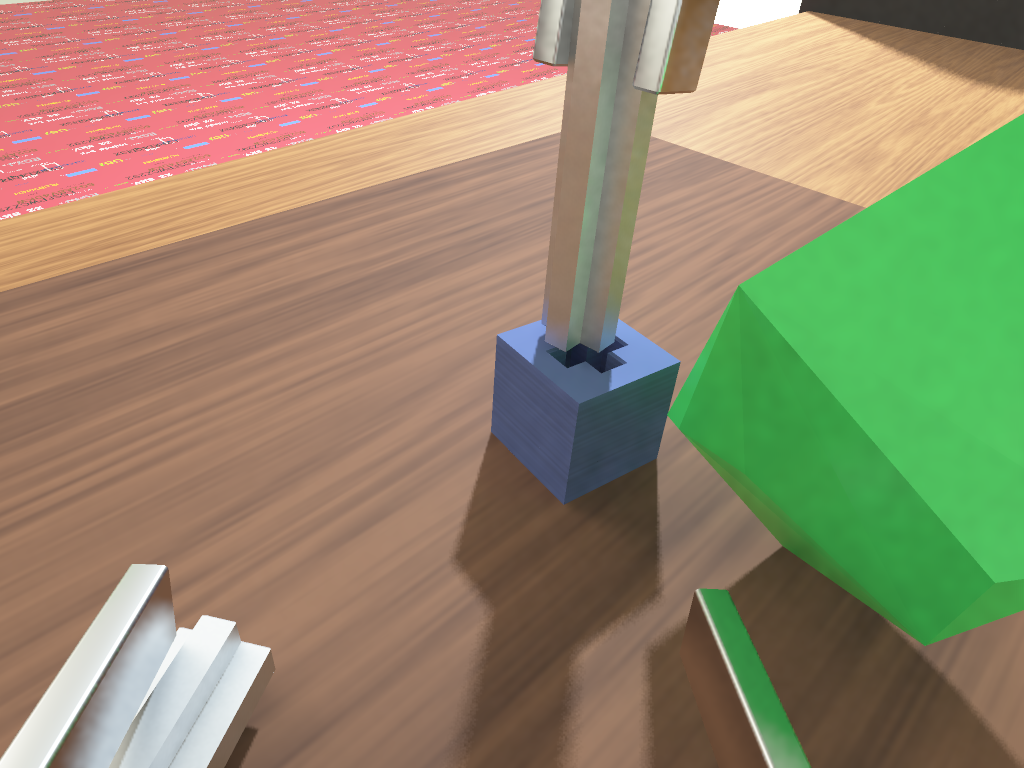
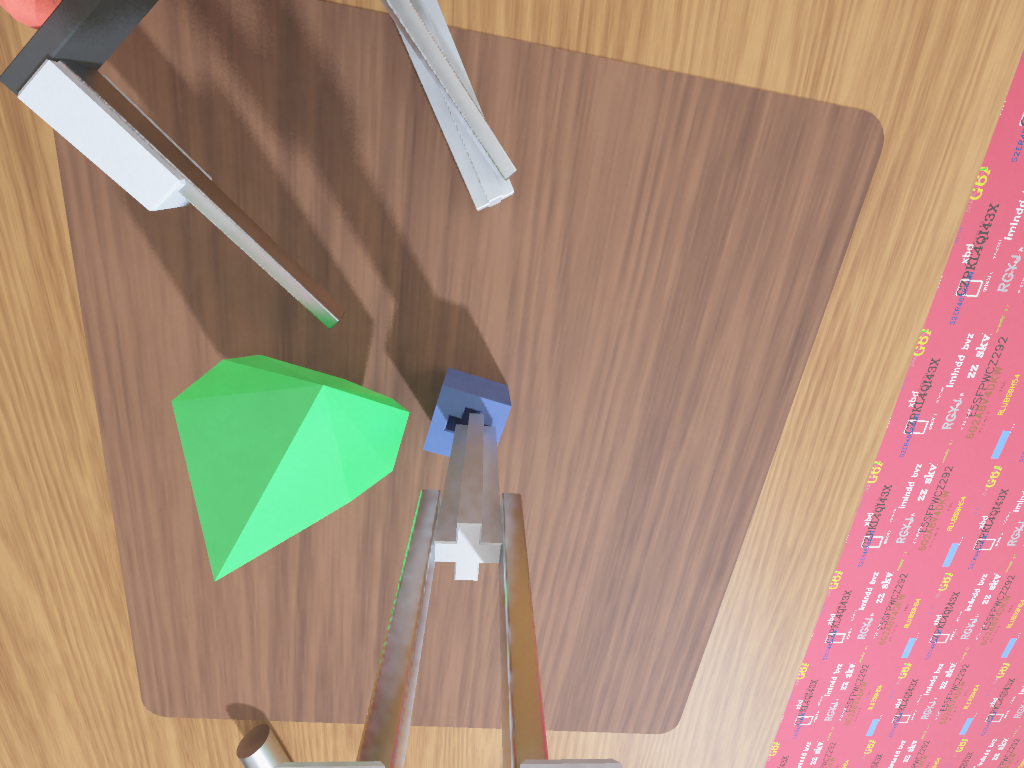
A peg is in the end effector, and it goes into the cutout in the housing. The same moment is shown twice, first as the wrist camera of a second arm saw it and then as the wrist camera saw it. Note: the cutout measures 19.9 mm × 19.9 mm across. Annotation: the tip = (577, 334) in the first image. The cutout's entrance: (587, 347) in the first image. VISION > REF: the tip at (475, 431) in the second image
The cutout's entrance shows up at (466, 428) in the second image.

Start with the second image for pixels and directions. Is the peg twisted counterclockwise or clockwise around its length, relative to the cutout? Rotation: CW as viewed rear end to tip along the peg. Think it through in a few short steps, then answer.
Across its tip, its midline runs from (456, 430) to (494, 432)
Matched to the cutout, that would run from (457, 426) to (493, 436)
So it's rolled about 14° counterclockwise
=> Counterclockwise
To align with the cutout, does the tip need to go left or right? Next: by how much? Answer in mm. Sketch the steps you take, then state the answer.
Tip at (475, 431), cutout at (466, 428)
Gap along the axis ≈ 1.9 mm
Pushed straight in, it lands at (475, 430)
Its miss has a component of 9.1 px right
Scale that way ≈ 2.05 px/mm
Offset = 9.1 / 2.05 = 4.4 mm
=> Left, 4.4 mm
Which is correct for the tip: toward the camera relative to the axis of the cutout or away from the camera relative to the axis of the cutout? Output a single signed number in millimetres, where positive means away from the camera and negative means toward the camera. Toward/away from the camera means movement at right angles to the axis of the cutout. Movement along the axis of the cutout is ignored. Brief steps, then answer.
The second image: tip at (475, 431), cutout at (466, 428)
The first image: tip at (577, 334), cutout at (587, 347)
Let g be the gap along the axis, d the offset away from the second image's camera, and s the offset to the right in the second image
s ≈ 4.4 mm
In the second image it looks 1.2 mm out along the axis: 0.39 g + 0.92 d - 0.03 s = 1.2
In the first image it looks 3.2 mm out along the axis: 0.84 g + 0.46 d + 0.3 s = 3.2
Solving: g = 1.9 mm, d = 0.6 mm
=> 0.6
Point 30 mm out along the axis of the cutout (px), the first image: (603, 244)
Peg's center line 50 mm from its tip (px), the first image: (602, 148)
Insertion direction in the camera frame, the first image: [-0.06, 0.80, 0.60]
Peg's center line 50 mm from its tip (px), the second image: (472, 486)
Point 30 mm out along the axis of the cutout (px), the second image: (463, 456)
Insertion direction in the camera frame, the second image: [-0.06, -0.29, 0.96]
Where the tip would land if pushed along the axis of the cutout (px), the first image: (576, 340)
